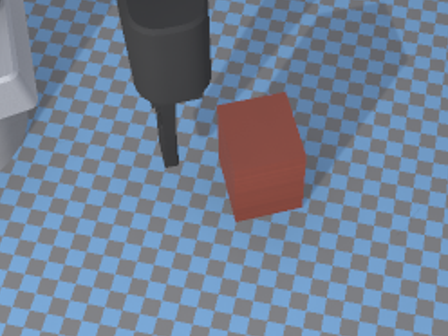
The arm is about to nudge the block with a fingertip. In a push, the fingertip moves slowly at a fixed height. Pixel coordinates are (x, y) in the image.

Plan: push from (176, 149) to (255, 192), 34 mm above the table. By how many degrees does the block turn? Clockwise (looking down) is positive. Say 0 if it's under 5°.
-28

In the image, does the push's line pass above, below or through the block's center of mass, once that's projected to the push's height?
Below it

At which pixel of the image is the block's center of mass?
(260, 157)

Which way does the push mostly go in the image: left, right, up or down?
right
